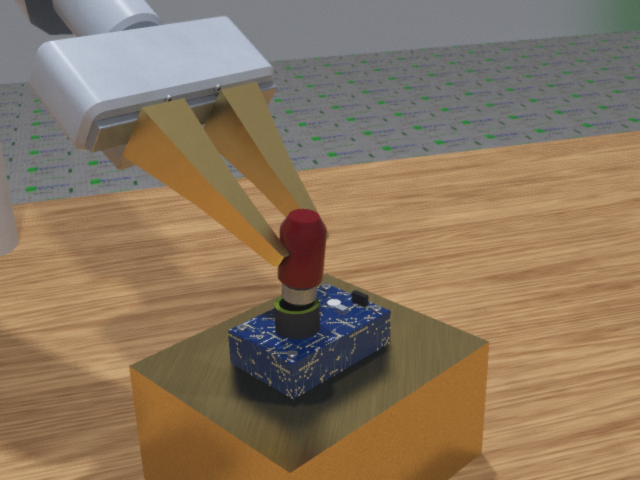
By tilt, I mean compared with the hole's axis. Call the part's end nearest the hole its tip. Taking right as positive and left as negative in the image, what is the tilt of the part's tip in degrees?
-5°
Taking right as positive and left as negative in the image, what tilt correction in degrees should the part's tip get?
5°
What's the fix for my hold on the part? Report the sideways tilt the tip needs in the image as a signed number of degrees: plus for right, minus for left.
5°
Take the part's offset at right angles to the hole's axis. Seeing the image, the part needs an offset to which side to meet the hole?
The left
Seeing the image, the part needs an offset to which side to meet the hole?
The left
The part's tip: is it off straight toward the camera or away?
Away, by 5°.
